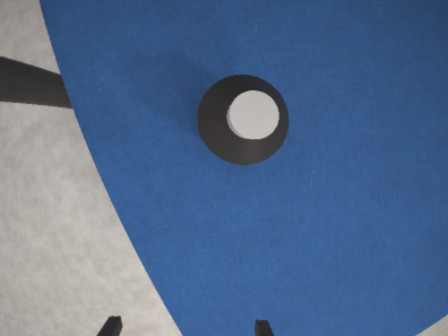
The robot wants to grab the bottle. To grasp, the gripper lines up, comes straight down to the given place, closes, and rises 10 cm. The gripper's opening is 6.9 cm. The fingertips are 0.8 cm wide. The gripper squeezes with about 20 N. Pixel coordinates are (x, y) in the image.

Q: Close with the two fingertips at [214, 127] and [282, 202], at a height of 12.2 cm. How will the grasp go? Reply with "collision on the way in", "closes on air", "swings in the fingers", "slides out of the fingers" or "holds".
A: closes on air
